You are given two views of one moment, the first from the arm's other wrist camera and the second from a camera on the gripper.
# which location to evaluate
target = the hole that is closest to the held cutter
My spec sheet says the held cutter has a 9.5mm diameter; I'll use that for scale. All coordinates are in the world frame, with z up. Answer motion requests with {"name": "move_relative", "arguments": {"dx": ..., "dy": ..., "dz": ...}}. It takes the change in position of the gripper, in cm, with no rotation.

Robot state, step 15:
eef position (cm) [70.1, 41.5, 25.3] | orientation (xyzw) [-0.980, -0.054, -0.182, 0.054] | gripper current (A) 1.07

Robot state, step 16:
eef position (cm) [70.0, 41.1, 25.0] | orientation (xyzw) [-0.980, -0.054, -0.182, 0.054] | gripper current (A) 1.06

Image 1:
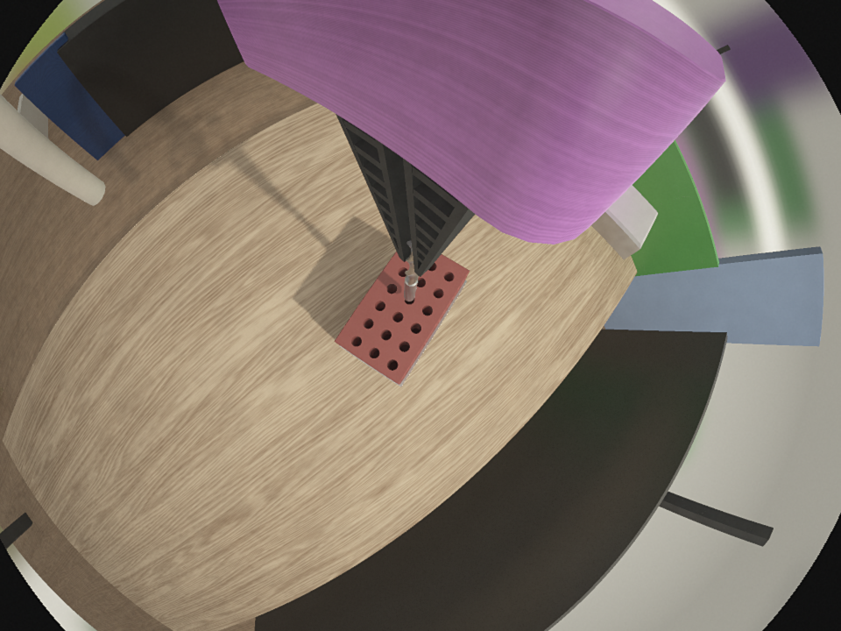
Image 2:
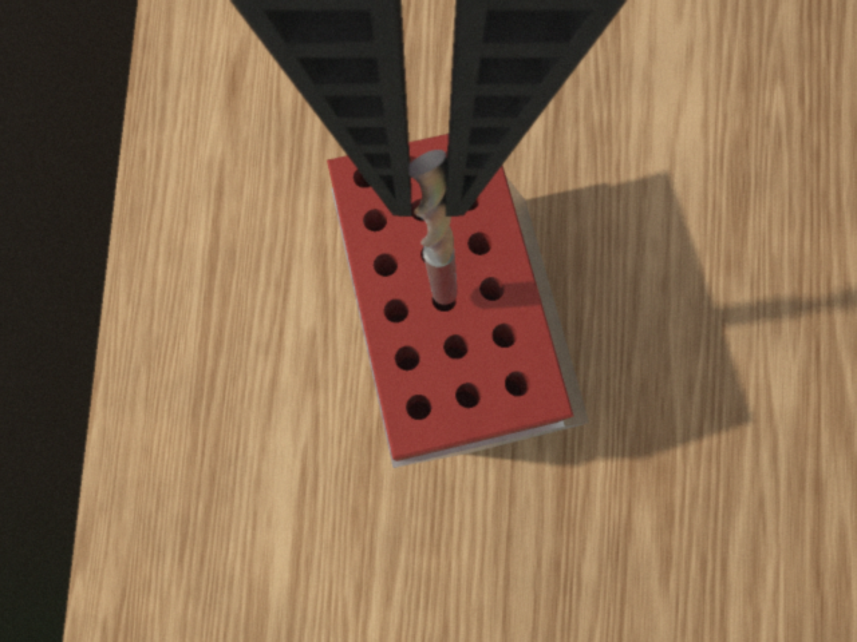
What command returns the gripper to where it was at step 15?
{"name": "move_relative", "arguments": {"dx": 0.1, "dy": 0.4, "dz": 0.3}}
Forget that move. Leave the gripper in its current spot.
{"name": "move_relative", "arguments": {"dx": 0.0, "dy": 0.0, "dz": 0.0}}
